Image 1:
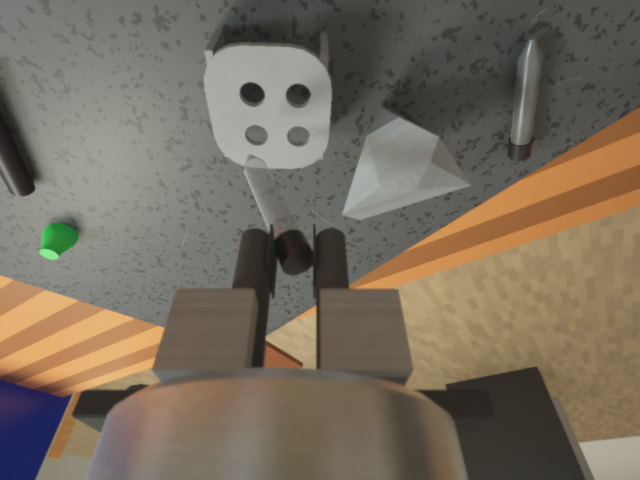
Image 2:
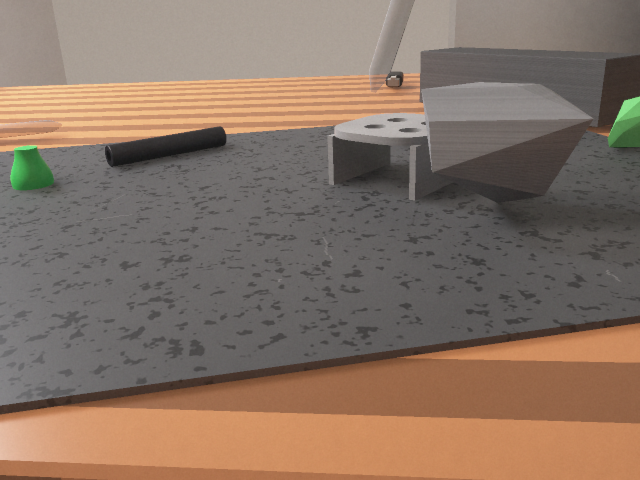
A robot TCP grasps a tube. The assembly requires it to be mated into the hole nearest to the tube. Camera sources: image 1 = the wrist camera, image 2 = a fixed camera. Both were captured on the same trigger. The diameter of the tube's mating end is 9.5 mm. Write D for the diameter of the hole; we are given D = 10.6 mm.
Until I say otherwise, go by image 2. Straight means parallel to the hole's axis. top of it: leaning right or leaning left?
right

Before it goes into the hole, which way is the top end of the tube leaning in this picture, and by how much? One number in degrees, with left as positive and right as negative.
-18°

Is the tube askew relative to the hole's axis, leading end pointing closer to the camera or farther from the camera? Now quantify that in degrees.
farther, 12°

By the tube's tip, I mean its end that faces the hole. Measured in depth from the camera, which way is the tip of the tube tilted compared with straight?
Away from the camera
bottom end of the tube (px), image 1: (250, 156)
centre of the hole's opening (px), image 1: (256, 135)
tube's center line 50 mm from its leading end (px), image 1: (287, 238)
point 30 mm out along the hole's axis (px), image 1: (248, 177)
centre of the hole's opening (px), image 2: (375, 126)
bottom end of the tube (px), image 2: (373, 91)
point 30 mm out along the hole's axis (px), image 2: (375, 59)
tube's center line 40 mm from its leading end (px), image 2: (401, 3)
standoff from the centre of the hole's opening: 16 mm
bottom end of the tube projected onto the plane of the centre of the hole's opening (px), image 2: (373, 126)
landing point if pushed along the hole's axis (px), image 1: (254, 135)

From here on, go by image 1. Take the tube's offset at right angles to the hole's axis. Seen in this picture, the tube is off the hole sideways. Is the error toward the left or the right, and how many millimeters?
Toward the left, 1 mm
